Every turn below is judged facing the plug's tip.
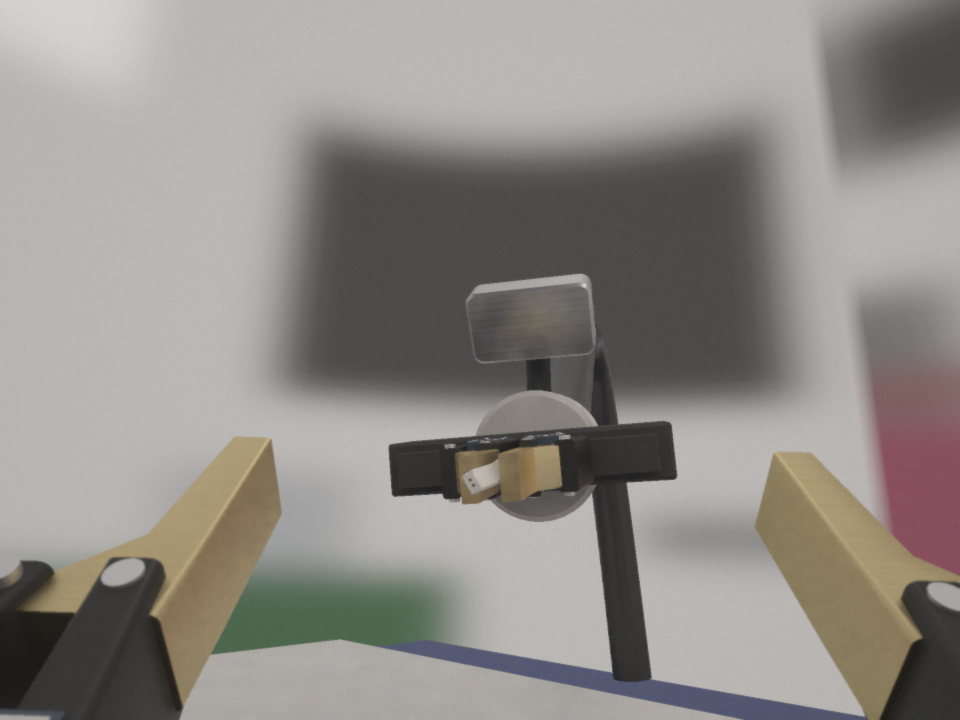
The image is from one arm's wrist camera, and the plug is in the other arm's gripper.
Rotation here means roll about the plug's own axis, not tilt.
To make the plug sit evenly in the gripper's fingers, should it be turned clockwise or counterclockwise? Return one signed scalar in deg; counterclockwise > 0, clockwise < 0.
-29
